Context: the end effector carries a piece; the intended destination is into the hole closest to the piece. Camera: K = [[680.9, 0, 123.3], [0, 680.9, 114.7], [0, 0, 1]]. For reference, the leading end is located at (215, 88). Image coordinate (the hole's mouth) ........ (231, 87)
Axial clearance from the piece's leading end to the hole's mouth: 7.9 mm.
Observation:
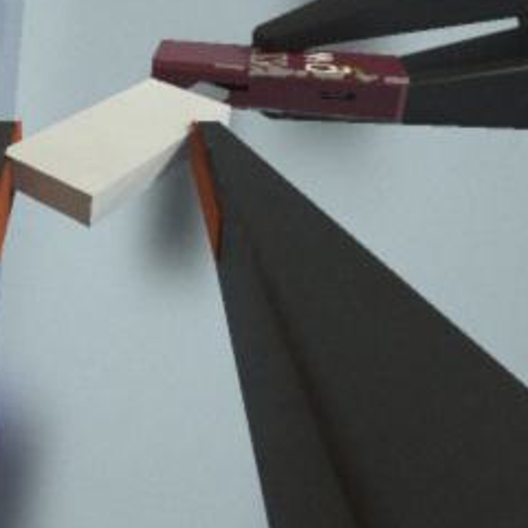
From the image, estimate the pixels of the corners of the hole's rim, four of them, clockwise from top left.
(214, 82), (248, 85), (248, 92), (214, 89)

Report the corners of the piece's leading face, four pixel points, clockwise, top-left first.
(203, 82), (228, 90), (228, 95), (202, 86)

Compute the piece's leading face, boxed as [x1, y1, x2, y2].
[202, 82, 228, 95]

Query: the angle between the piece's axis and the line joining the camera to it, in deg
33 degrees

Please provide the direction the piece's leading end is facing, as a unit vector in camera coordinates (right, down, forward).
[0.58, -0.31, 0.75]

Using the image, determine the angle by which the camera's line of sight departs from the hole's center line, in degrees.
21 degrees

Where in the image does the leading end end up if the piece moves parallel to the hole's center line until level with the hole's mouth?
(218, 75)

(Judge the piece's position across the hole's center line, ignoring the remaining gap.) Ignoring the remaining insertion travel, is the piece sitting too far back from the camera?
No.

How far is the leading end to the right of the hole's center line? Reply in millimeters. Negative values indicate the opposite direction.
-3.0

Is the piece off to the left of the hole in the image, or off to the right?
It's off to the left.

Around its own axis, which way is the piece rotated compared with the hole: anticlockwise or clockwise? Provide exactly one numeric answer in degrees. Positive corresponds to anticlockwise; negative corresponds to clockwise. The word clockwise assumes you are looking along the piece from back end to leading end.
-5

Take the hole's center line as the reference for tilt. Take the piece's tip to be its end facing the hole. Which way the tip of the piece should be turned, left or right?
It should be turned to the left.
